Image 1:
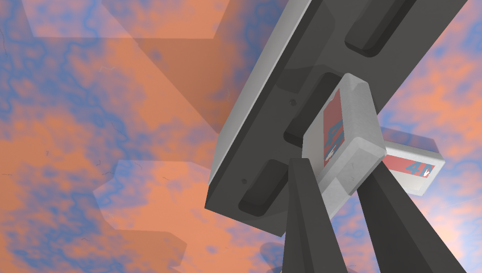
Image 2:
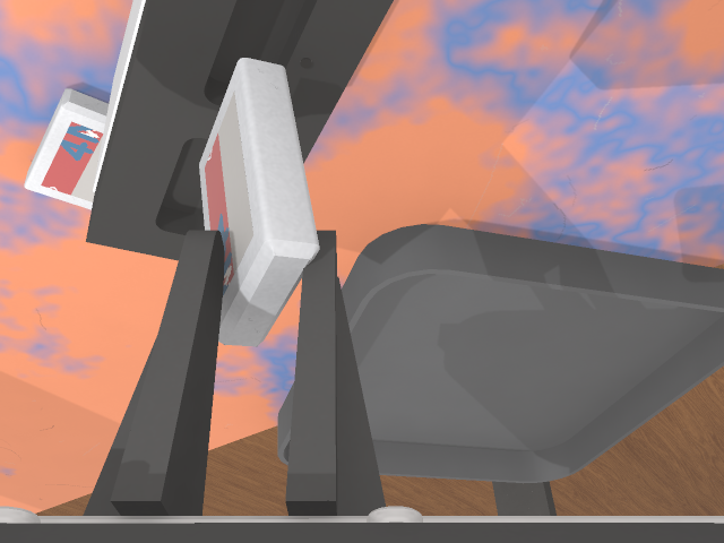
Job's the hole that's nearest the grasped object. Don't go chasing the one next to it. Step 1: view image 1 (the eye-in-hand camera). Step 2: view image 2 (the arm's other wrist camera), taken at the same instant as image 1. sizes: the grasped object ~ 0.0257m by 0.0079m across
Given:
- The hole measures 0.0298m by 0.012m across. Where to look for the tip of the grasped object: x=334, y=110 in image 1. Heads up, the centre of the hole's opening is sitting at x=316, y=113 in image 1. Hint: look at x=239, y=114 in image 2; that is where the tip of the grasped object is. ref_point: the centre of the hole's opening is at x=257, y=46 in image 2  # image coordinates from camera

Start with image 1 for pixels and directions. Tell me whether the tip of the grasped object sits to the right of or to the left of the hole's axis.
Right
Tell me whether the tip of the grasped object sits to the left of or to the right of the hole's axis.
Right
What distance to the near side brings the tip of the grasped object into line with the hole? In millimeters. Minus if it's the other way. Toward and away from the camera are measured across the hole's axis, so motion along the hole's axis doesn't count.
-4.9
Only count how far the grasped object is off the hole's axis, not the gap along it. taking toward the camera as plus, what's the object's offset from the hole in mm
+4.9 mm
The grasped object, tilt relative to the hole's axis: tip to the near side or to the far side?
Far side
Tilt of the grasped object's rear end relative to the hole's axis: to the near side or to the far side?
Near side
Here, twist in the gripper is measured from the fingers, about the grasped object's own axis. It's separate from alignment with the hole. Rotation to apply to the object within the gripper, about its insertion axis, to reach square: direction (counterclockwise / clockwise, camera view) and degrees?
counterclockwise, 24°
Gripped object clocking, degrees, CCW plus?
-24°
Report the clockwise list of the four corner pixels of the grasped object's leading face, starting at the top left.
x=347, y=75, x=363, y=83, x=321, y=141, x=307, y=134
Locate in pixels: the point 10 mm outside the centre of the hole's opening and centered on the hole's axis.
x=319, y=128
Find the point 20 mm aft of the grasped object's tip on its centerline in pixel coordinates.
x=336, y=144
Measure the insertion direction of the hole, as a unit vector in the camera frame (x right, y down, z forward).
[0.07, -0.55, 0.84]
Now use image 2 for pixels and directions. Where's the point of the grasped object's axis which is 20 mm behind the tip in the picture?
x=251, y=204
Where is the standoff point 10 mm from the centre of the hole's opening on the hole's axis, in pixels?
x=257, y=85
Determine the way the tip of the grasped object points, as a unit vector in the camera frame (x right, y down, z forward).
[-0.18, -0.81, 0.56]
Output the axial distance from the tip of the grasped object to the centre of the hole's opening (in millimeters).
9.3
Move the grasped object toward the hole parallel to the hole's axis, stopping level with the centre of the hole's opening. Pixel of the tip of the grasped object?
x=240, y=78
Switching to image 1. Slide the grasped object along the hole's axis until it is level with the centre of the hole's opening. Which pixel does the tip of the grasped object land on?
x=329, y=96
